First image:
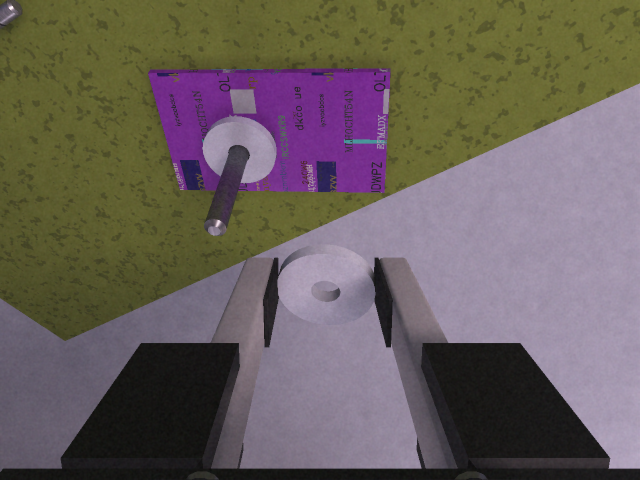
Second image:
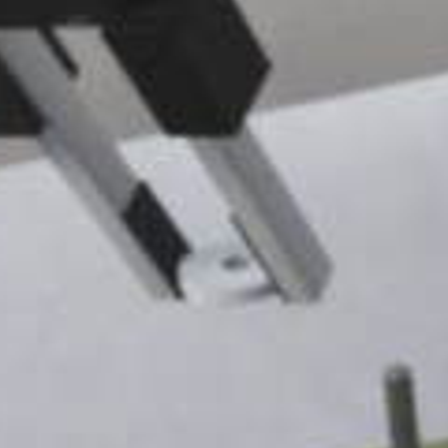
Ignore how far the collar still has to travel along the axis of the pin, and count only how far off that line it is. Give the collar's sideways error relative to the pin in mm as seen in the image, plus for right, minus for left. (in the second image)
-39.4 mm
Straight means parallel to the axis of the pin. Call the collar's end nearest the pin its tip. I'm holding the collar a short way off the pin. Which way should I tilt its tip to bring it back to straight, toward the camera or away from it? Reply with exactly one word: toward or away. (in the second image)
toward
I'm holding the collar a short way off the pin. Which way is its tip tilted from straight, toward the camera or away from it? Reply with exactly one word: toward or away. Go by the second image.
away
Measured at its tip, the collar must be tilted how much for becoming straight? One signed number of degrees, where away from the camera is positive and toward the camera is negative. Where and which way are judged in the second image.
-4°
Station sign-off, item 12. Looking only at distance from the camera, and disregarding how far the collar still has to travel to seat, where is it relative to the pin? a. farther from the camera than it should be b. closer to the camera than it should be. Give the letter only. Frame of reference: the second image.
a
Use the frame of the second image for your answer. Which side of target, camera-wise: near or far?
Far.
